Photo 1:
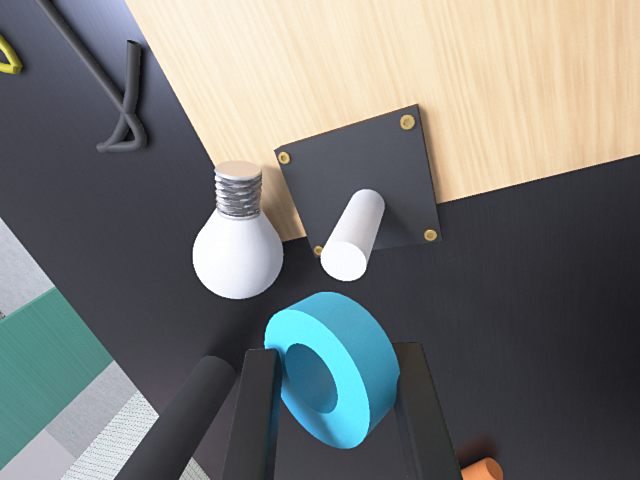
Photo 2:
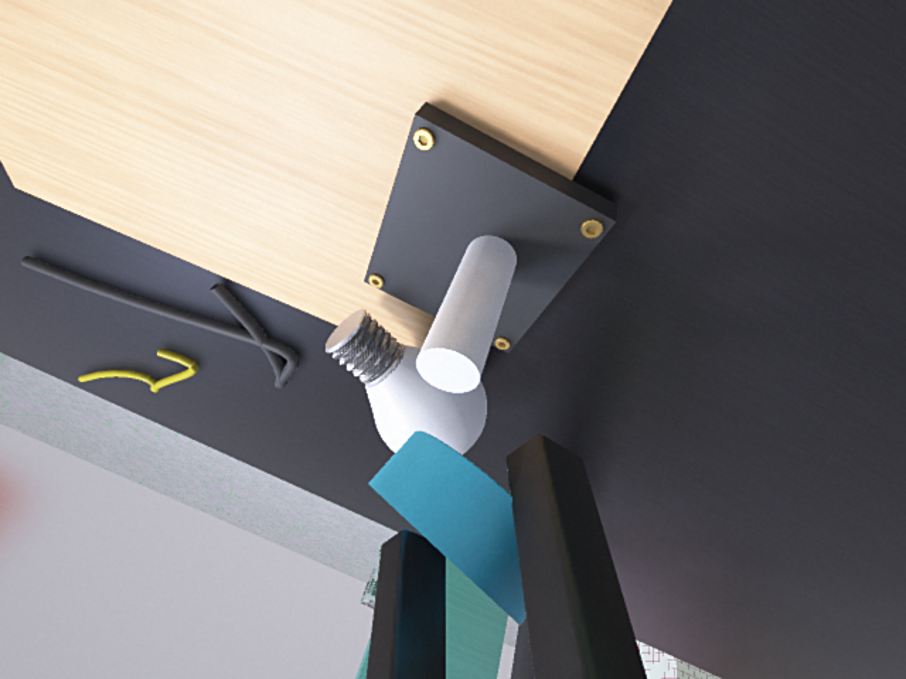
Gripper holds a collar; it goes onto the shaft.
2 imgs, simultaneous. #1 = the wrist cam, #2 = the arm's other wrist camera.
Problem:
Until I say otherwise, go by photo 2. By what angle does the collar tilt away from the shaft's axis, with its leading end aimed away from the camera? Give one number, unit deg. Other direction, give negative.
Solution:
-18
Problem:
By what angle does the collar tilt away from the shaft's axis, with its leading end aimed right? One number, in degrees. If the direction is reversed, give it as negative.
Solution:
22
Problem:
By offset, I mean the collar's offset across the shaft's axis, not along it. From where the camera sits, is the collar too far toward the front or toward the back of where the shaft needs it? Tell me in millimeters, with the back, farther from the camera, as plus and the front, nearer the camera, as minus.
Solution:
+2.7 mm
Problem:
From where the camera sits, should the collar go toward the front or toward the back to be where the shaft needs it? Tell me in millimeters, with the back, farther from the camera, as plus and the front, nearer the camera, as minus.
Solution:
-2.7 mm
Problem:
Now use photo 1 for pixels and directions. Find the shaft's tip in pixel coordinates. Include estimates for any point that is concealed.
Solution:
[343, 261]
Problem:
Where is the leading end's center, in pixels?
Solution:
[342, 353]
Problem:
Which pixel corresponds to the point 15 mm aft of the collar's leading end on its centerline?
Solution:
[313, 374]
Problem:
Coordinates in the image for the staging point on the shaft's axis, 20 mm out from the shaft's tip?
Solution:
[330, 291]
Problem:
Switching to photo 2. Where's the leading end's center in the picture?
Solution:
[484, 493]
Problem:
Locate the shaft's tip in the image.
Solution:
[447, 371]
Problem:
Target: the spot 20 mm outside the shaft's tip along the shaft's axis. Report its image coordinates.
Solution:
[425, 427]
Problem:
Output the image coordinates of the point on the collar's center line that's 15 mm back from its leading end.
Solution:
[445, 543]
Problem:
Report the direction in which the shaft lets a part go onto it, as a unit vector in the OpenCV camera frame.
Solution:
[0.28, -0.70, 0.66]
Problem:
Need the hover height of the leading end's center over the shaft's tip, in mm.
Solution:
30.8 mm
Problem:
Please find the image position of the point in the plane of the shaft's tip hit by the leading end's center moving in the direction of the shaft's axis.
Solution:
[508, 397]
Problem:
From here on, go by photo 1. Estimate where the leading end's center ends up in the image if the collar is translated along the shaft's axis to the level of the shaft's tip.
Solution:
[359, 298]
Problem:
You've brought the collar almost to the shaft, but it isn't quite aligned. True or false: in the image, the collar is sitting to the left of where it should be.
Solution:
False
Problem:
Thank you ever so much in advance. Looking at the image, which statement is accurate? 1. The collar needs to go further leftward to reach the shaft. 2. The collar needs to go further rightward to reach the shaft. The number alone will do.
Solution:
1
